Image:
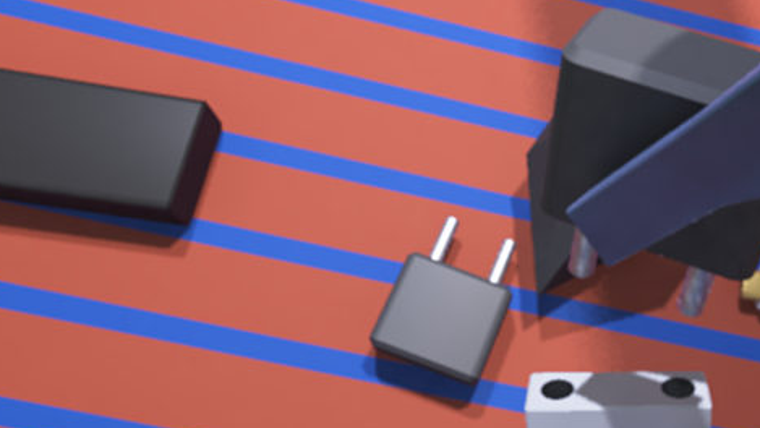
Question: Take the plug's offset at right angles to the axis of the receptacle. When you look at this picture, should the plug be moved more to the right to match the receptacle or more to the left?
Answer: left
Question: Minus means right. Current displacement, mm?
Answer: -2.9 mm
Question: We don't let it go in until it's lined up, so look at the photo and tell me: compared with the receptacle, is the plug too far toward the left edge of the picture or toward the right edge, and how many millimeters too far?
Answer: Toward the right edge, 2.9 mm
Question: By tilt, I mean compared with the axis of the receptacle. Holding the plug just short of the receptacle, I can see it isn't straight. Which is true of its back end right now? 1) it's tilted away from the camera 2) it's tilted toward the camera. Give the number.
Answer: 2
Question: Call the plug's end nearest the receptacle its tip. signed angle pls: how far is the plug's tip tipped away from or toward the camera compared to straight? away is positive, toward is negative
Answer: +16.8°
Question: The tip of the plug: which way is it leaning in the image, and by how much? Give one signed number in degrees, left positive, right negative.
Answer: 11.1°
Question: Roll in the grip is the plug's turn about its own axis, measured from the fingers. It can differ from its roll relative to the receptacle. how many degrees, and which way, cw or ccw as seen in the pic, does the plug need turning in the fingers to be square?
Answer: 14.3° cw
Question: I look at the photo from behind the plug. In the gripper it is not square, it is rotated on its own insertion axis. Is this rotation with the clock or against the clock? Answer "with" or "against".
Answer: against
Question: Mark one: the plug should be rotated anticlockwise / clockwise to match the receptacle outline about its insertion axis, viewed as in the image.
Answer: anticlockwise
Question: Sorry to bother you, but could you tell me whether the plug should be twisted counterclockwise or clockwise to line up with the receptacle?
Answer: Counterclockwise
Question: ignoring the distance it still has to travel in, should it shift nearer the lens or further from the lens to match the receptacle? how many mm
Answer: nearer the lens, 11.0 mm
